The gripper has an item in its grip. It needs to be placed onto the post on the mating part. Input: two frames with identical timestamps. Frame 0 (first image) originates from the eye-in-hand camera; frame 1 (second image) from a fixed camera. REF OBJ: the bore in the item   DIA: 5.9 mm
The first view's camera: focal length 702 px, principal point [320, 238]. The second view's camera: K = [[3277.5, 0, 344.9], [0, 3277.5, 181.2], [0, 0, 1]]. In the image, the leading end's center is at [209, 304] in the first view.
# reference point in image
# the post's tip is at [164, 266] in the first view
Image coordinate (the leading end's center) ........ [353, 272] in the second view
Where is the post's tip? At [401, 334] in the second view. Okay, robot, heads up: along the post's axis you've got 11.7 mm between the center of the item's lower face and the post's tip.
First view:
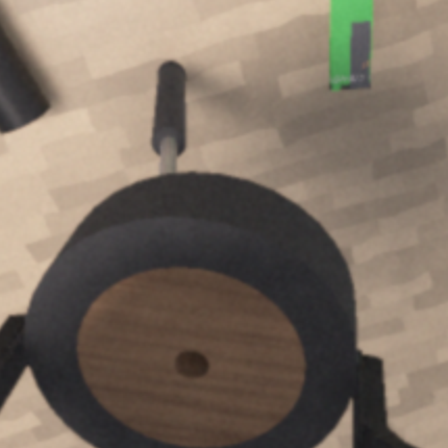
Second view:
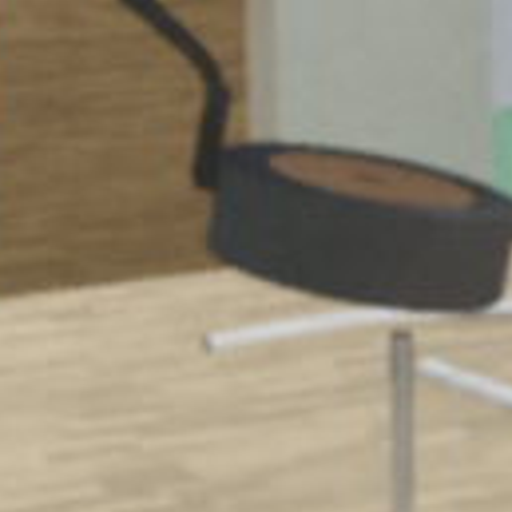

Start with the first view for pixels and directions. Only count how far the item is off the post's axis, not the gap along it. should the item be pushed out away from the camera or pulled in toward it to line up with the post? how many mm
pulled in toward the camera, 1.5 mm
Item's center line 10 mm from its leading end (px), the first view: [199, 337]
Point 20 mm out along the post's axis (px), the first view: [162, 326]
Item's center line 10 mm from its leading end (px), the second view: [363, 219]
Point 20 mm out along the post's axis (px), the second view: [399, 227]
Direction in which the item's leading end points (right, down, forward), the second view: [-0.18, 0.97, 0.18]
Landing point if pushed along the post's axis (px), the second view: [354, 334]
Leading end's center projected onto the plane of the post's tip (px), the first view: [207, 271]
